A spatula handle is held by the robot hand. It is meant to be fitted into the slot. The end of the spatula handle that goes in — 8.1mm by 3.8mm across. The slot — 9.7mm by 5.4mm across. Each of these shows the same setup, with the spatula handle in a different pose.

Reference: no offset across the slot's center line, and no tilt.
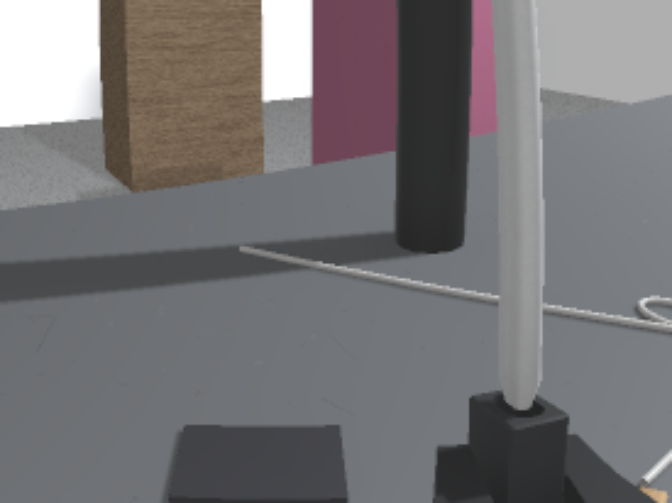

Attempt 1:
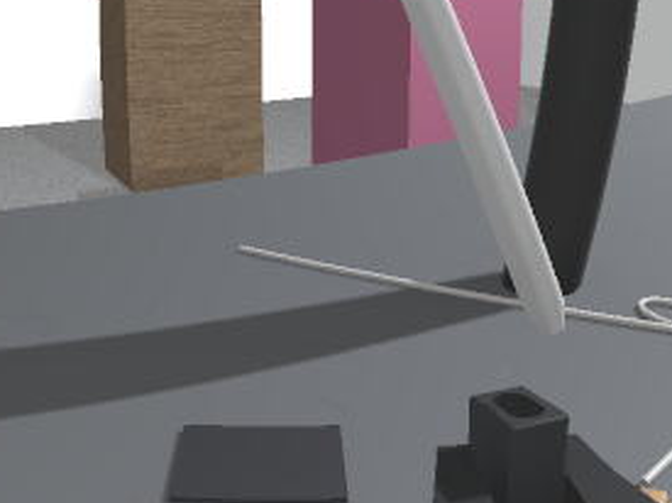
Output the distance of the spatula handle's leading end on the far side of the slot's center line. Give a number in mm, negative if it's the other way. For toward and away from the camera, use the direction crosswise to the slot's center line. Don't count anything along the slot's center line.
4.1

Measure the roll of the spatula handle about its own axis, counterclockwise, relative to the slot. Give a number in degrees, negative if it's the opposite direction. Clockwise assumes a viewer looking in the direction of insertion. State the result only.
3

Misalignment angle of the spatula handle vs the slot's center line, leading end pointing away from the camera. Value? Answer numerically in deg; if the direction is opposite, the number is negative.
12
